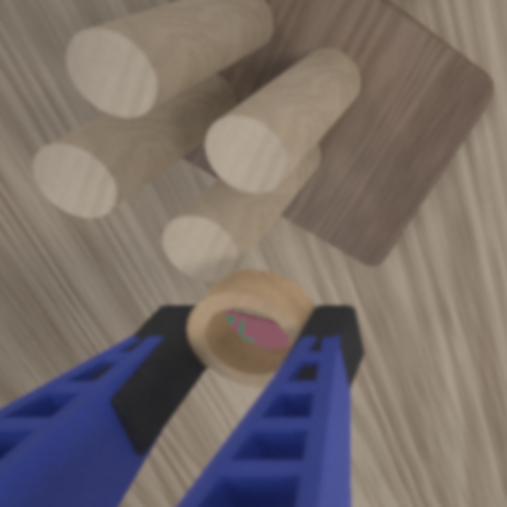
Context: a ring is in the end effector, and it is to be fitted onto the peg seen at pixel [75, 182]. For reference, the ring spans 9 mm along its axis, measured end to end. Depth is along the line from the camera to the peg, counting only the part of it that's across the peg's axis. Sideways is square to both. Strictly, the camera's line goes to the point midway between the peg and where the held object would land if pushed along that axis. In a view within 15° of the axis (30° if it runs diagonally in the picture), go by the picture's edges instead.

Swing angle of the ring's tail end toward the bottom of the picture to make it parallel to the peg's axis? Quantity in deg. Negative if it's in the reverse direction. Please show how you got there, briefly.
Leading end at (265, 316)
10 mm back along its center line: (247, 344)
If it were straight, that would be at (247, 344)
The difference has a component of 0.0 px toward the bottom of the picture
At about 5.4 px/mm, that's 0.0 / 5.4 = 0.0 mm
Its tail end leans asin(0.0 / 10) = 0° that way
So: 0

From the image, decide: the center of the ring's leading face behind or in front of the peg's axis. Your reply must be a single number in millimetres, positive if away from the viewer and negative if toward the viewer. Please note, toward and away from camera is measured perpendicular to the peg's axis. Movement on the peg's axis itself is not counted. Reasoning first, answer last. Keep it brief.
Leading end at (265, 316), peg at (75, 182)
Gap along the axis ≈ 9.3 mm
Pushed straight on, it lands at (280, 293)
Its miss has a component of 40.8 px toward the viewer
Scale that way ≈ 3.95 px/mm
Offset = 40.8 / 3.95 = 10.3 mm
So: -10.3

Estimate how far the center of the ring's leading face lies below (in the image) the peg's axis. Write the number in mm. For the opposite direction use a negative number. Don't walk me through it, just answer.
+41.2

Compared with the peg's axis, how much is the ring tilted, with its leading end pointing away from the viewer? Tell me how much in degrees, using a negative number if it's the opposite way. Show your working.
If it were straight, the ring would be seen about 39° from end-on
It's seen about 39° from end-on
Its tail end leans 39 - 39 = 0°
So: 0

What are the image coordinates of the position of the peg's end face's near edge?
(95, 158)

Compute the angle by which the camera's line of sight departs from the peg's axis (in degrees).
40
